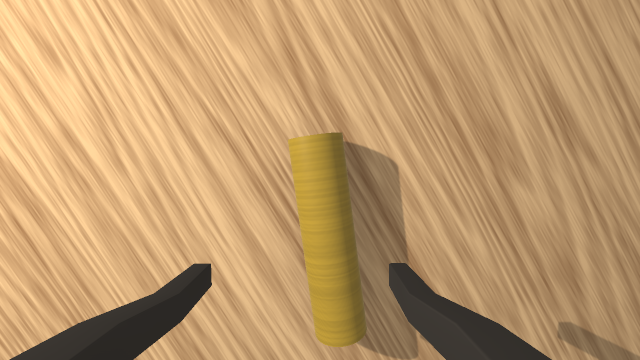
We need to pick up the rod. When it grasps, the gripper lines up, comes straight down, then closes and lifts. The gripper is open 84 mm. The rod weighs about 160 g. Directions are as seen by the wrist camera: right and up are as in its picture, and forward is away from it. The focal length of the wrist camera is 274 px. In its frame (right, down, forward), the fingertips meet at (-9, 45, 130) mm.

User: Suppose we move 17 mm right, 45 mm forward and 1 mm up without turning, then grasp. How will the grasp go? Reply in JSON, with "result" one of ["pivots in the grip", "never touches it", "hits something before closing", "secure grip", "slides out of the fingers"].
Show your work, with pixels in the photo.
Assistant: Open fingertips: (266, 248) and (398, 248)
Their height above the table: 46 mm
Way in: clear.
Between the pads: nothing. They close 7 mm short of it.
Answer: {"result": "never touches it"}
